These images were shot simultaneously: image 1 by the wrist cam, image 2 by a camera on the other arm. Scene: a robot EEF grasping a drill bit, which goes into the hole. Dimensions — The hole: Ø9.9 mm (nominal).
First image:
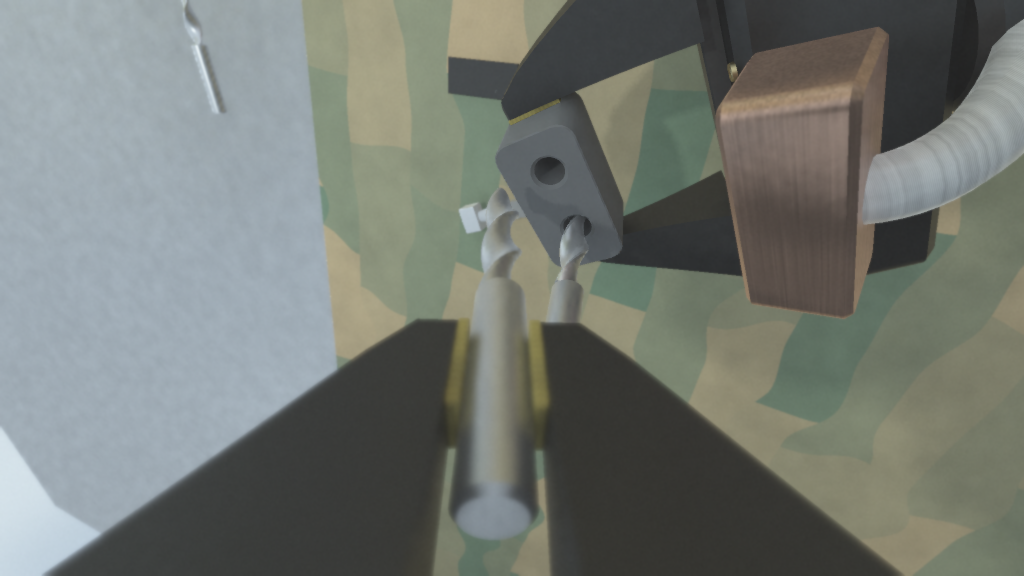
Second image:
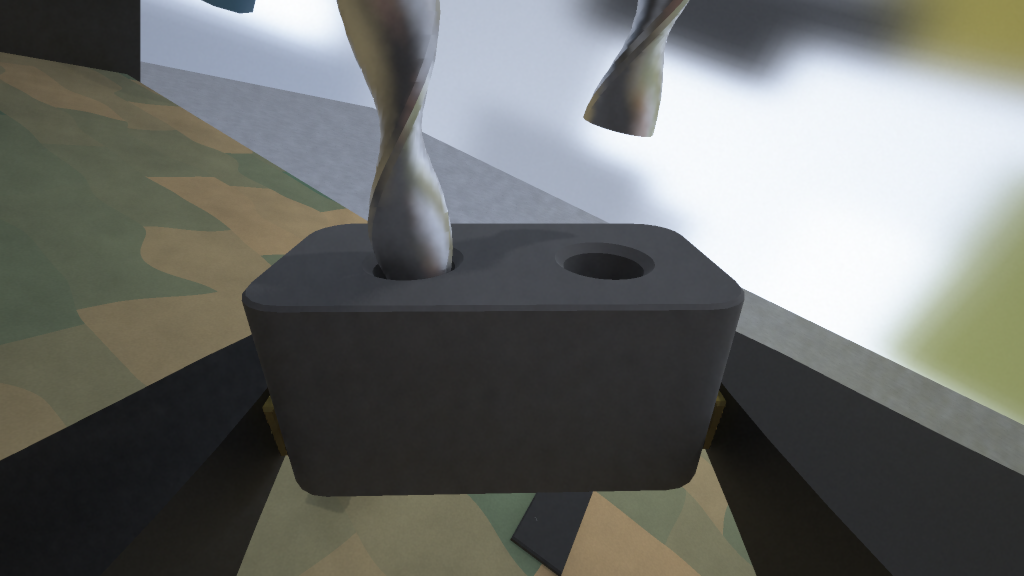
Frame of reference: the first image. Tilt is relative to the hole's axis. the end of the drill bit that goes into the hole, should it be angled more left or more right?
right

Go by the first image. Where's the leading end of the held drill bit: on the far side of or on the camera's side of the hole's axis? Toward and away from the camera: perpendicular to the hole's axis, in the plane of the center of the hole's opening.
Far side

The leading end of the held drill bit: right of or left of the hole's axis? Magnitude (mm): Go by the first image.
11 mm left

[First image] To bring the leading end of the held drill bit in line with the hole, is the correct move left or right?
Right

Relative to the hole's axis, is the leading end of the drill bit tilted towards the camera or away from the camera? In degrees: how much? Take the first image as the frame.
18° away

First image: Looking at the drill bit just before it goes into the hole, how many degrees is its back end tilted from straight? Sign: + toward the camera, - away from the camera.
+18°

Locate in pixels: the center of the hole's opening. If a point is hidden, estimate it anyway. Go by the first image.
(549, 173)

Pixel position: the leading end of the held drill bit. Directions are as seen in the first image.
(503, 202)

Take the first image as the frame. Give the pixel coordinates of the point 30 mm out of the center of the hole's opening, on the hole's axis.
(533, 231)

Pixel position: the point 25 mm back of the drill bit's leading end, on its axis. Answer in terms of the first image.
(502, 235)

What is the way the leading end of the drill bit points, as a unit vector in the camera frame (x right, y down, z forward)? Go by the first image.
[-0.01, -0.51, 0.86]

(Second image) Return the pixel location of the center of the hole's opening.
(603, 259)

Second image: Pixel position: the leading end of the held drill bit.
(617, 126)

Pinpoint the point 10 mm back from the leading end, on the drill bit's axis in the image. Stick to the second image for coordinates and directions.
(645, 43)

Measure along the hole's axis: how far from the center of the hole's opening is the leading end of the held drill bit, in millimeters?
14 mm

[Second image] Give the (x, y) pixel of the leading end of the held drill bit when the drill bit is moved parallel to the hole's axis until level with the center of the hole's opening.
(606, 229)

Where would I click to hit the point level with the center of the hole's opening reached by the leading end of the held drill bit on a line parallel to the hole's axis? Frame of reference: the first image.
(512, 177)
